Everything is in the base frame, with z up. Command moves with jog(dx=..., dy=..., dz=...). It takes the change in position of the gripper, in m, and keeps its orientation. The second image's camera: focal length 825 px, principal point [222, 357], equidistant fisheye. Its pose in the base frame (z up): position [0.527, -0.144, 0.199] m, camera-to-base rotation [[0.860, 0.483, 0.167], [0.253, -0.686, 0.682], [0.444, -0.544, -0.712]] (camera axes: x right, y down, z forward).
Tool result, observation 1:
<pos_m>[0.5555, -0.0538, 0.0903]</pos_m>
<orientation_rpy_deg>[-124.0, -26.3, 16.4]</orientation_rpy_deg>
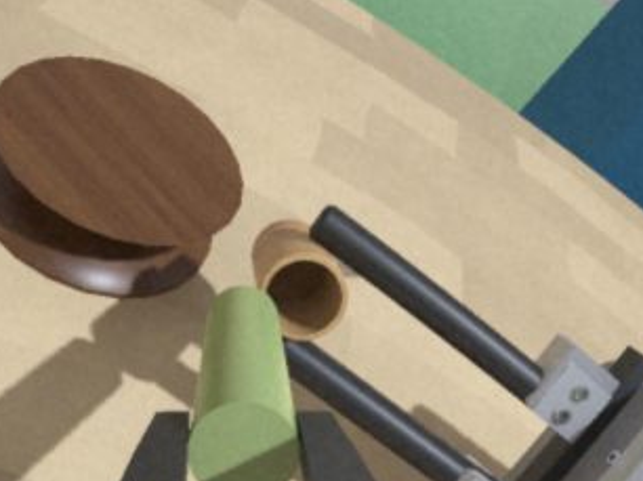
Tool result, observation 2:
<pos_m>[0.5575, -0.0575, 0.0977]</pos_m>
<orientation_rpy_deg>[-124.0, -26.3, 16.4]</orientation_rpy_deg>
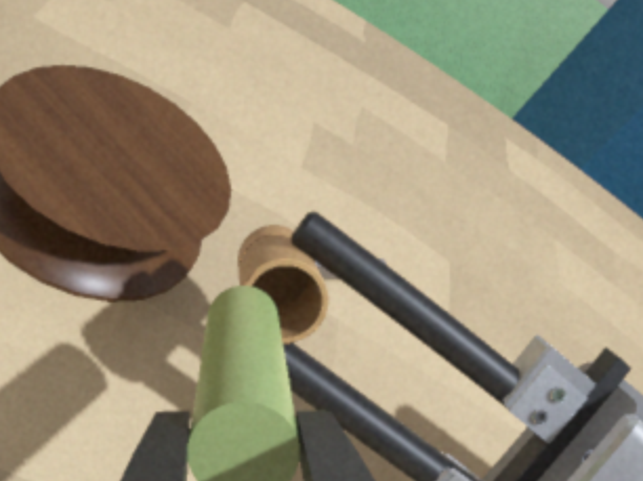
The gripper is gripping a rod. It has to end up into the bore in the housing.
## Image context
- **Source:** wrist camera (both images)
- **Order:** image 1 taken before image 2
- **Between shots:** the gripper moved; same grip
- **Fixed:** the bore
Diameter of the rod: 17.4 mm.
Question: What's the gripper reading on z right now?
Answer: 0.0977 m
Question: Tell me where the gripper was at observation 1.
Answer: [0.5555, -0.0538, 0.0903]
